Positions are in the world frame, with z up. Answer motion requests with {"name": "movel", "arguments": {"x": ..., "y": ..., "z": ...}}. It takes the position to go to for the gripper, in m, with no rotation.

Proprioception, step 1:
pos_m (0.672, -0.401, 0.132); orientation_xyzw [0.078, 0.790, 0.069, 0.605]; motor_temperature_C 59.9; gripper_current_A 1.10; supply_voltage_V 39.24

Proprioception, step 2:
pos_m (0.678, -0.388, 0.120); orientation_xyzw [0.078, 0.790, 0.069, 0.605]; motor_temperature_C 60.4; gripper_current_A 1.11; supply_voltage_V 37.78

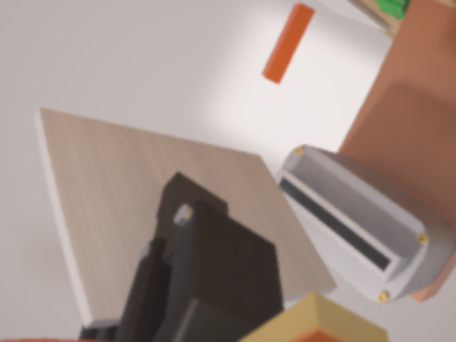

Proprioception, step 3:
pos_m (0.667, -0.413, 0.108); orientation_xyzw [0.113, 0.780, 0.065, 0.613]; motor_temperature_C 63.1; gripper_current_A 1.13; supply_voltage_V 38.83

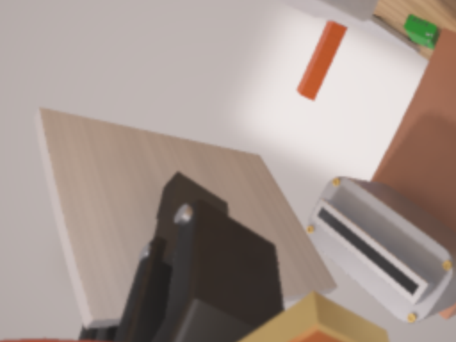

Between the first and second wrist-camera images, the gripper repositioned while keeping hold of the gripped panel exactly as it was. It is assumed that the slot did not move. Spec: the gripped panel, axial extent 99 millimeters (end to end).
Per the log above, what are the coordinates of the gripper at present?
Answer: (0.667, -0.413, 0.108)
